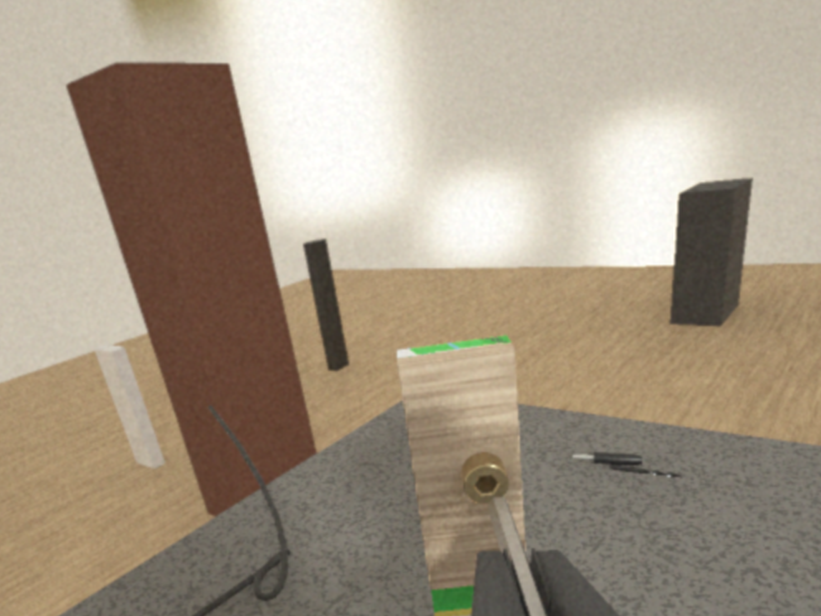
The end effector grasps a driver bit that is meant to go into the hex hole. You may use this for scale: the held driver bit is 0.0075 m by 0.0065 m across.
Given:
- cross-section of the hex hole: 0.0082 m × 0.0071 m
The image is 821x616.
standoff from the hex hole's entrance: 5 mm
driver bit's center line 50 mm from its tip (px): (530, 604)
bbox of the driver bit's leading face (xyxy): [488, 497, 506, 511]
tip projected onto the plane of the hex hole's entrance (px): (495, 497)
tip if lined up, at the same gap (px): (488, 492)
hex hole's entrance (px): (486, 485)

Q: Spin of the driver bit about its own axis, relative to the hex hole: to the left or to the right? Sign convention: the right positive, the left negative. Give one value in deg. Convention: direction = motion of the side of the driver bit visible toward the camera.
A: 7.2

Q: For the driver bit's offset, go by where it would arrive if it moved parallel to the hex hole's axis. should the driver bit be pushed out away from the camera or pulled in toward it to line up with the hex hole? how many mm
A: pulled in toward the camera, 6 mm

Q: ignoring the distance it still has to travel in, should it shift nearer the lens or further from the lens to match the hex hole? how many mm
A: nearer the lens, 6 mm
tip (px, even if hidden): (497, 504)

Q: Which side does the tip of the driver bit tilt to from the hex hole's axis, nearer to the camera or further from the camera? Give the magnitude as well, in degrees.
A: nearer, 1.3°

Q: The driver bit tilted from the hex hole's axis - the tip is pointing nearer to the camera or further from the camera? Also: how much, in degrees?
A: nearer, 1.3°
